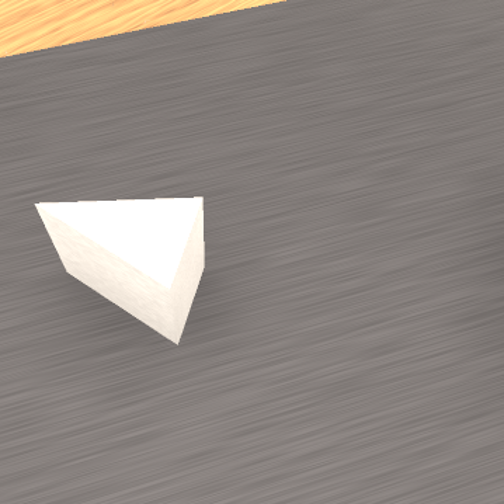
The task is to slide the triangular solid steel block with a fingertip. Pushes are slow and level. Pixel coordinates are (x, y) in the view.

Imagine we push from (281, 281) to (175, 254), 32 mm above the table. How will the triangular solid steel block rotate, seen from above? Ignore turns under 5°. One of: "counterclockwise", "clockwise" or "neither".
neither
